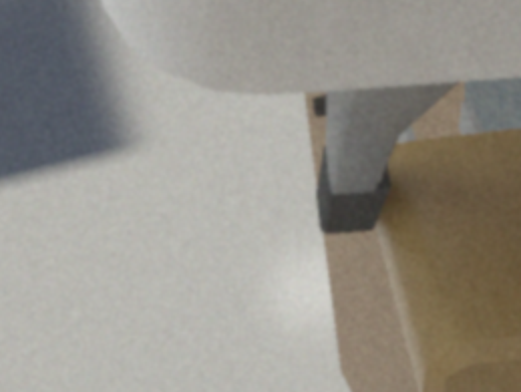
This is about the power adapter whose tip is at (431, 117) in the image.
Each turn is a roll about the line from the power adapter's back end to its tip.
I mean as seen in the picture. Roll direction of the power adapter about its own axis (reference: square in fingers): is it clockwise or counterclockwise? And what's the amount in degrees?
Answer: Counterclockwise, 3°
